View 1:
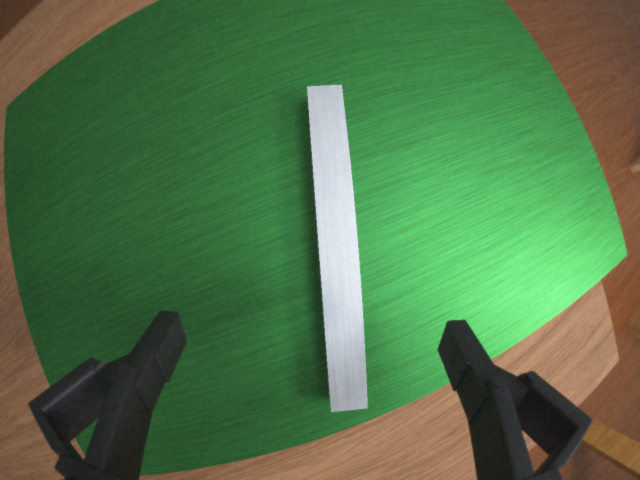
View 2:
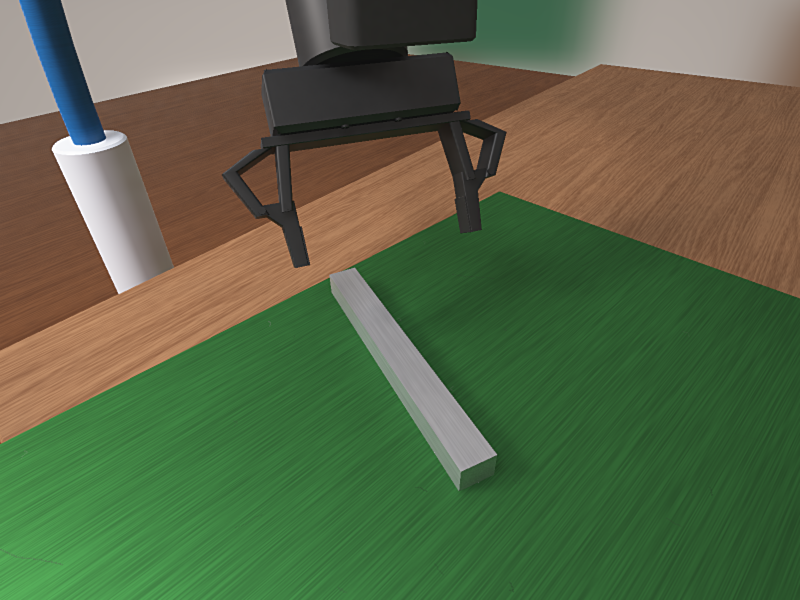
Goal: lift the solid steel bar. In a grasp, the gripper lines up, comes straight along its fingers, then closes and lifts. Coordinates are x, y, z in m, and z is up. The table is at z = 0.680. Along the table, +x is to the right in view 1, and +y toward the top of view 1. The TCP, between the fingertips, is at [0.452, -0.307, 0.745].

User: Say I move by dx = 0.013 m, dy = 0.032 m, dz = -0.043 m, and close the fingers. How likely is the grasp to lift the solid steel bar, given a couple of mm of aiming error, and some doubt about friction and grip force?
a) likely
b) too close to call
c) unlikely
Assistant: b

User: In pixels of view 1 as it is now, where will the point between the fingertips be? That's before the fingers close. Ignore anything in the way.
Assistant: [338, 258]
